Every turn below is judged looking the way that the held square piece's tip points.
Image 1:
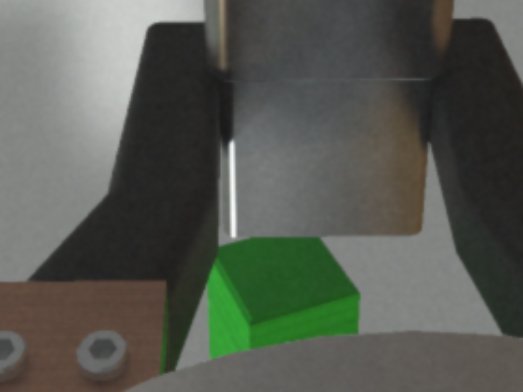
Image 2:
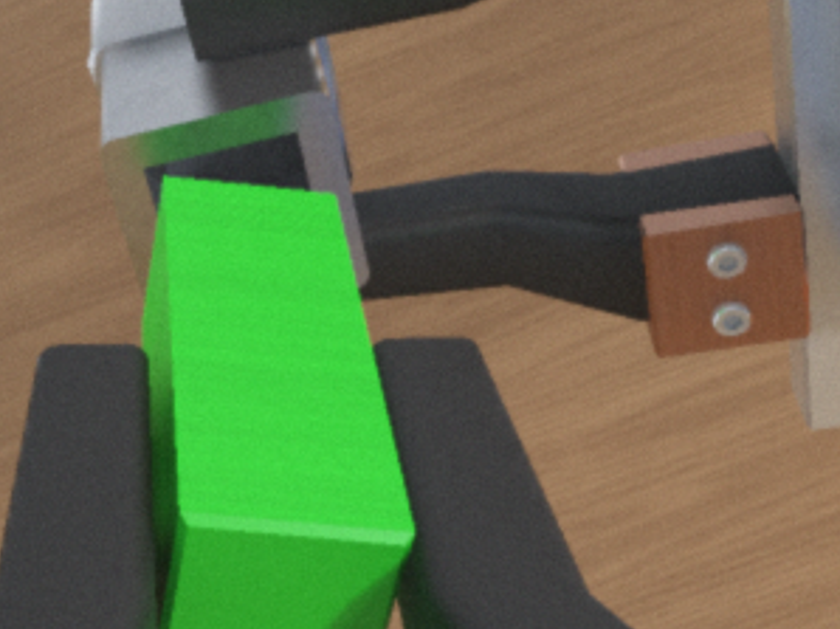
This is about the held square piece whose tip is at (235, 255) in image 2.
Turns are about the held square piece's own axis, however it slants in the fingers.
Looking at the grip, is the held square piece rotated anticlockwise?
No

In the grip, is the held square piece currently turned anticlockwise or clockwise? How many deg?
8 deg clockwise
